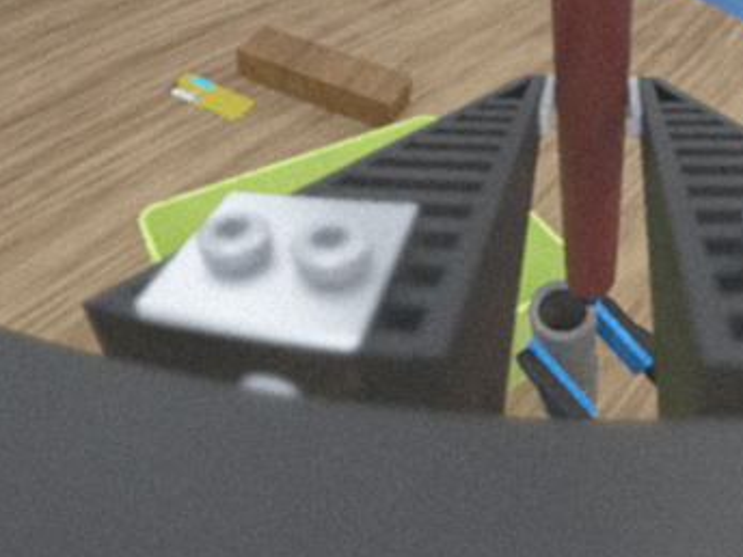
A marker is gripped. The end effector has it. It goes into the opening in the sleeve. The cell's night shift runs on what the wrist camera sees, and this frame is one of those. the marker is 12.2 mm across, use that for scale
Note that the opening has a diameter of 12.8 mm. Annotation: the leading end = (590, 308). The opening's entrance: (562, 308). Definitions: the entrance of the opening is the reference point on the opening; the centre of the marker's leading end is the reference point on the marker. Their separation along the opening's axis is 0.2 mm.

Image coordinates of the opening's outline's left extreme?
(537, 308)

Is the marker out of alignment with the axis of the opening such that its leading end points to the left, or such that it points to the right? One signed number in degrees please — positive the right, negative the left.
1

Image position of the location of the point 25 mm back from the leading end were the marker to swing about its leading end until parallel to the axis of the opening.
(591, 259)

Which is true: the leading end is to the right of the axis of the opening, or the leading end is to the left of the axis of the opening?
right

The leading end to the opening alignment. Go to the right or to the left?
left

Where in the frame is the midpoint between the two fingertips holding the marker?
(591, 87)

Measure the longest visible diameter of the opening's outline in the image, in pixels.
50

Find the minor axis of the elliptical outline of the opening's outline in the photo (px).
43

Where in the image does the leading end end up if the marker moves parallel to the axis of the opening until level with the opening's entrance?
(590, 308)

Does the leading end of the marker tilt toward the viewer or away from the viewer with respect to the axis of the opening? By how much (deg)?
1° away

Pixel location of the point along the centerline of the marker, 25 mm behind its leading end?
(590, 261)
